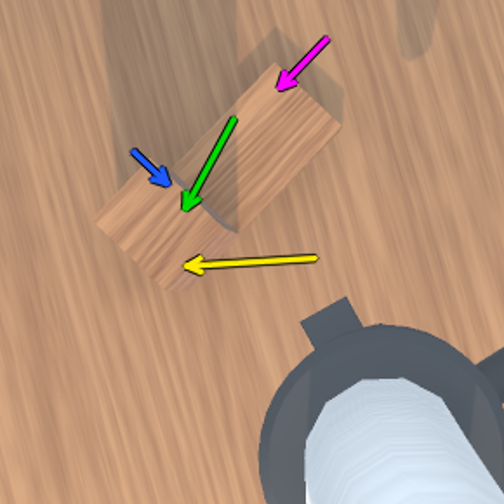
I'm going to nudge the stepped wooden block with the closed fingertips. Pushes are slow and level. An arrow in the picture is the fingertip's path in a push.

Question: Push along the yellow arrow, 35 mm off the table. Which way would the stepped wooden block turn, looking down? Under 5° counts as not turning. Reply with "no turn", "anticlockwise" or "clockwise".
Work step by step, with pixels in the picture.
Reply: The push goes from (314, 258) to (187, 266).
In the picture, it goes mostly left.
The center of mass is at (190, 208).
The push's line passes below the center of mass.
Pushing left, below the center of mass, turns it clockwise.
Answer: clockwise
